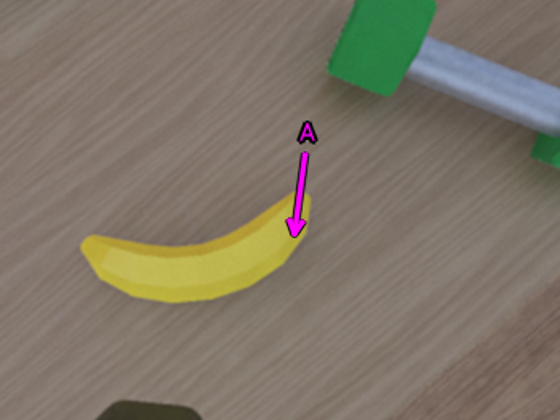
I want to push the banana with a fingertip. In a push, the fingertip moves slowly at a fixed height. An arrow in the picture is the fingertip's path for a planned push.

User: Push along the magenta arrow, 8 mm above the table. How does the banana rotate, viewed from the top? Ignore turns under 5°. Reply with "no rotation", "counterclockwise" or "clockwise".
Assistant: clockwise
